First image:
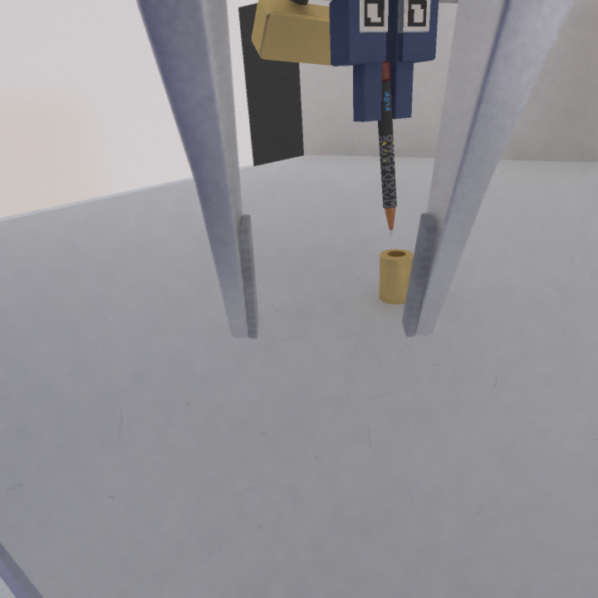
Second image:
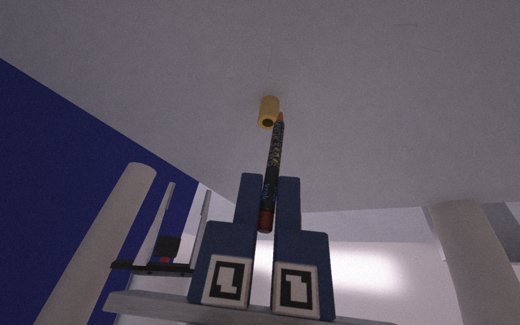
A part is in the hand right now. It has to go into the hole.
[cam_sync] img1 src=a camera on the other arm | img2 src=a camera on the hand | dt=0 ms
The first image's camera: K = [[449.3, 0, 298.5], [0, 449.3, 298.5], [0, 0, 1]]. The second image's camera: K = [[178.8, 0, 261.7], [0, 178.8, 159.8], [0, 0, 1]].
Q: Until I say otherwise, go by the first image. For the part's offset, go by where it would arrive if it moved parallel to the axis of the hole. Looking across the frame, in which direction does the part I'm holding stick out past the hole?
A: To the left.

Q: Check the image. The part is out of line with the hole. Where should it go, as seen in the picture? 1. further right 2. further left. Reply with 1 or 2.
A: 1

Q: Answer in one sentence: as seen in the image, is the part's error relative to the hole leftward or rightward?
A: Its error is leftward.

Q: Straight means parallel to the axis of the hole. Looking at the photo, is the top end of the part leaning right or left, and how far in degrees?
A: Left, 4°

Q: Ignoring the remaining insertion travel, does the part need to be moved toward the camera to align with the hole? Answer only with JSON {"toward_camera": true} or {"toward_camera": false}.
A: {"toward_camera": true}

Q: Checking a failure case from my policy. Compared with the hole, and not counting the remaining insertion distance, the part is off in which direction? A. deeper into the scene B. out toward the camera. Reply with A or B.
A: A
